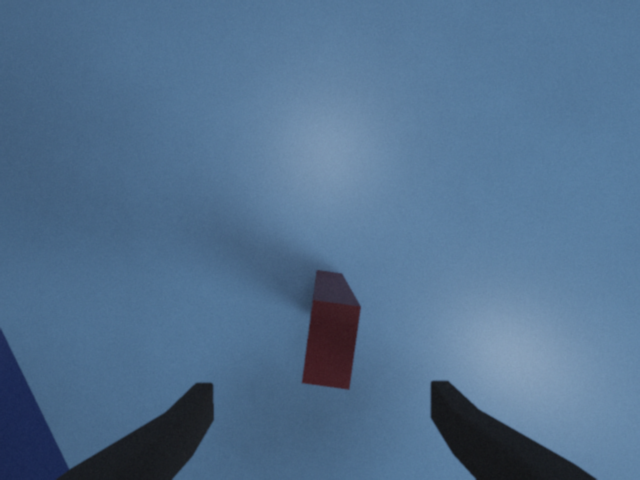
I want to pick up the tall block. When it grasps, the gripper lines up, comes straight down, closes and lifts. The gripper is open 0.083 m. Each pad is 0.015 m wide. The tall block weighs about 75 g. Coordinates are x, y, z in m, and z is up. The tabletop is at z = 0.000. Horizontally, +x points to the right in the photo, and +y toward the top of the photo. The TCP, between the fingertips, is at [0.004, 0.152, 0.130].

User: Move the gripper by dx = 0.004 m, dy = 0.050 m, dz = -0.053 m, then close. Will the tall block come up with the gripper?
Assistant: No.

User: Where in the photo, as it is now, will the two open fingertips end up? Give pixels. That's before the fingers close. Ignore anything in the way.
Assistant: [250, 261] and [405, 259]

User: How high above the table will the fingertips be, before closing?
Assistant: 0.078 m

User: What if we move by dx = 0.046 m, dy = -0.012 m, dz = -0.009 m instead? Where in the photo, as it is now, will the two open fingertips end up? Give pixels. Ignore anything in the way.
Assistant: [333, 421] and [536, 419]

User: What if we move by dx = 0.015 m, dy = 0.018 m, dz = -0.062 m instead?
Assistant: [275, 316] and [422, 315]

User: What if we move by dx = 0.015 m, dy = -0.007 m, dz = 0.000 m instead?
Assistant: [251, 419] and [468, 417]

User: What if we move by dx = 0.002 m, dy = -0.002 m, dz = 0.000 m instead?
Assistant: [220, 407] and [436, 405]

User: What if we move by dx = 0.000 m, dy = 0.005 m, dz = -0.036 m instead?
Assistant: [237, 355] and [406, 353]

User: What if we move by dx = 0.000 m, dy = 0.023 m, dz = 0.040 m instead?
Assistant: [166, 388] and [479, 385]
